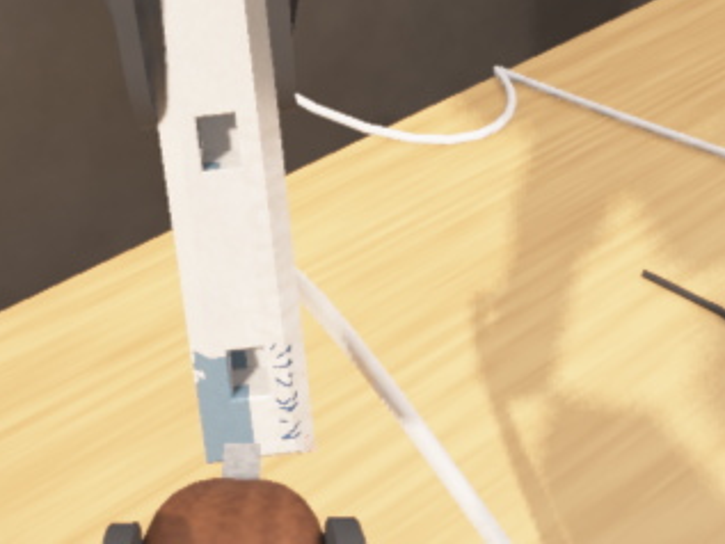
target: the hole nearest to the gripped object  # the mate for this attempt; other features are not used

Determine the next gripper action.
Swing the gripped object's tail end 3.8° right, pivoting on its tip. Turn it 5.9° counterclockwise, as seen from its tail end. Move the gripped object 0.9 mm right and 1.1 mm closer to the camera. Then guide it straight in.

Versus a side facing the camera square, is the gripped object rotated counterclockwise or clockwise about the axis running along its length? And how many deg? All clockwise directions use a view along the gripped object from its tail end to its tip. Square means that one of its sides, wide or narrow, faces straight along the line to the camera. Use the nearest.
3.5° counterclockwise

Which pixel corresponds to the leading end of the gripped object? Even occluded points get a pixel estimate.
(243, 466)

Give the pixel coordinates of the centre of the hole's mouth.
(248, 373)

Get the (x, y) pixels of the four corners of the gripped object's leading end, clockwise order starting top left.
(224, 441), (261, 442), (261, 490), (225, 489)

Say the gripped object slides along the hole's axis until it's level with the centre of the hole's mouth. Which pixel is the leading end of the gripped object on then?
(240, 382)

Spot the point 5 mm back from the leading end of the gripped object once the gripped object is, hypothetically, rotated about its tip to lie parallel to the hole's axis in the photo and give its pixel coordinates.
(244, 505)
